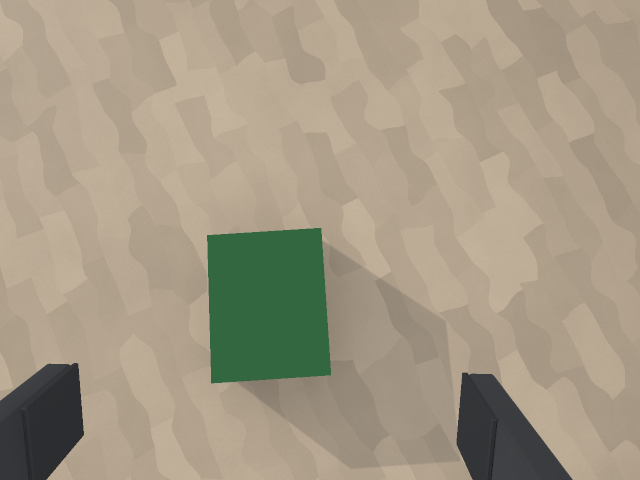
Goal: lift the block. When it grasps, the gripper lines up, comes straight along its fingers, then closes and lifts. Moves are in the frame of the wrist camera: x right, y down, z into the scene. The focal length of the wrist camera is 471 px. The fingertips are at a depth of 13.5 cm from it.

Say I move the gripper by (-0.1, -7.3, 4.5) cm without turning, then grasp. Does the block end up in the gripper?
No.

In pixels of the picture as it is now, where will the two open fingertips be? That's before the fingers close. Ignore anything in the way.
(138, 169) and (420, 176)

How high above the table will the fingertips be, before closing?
2.7 cm
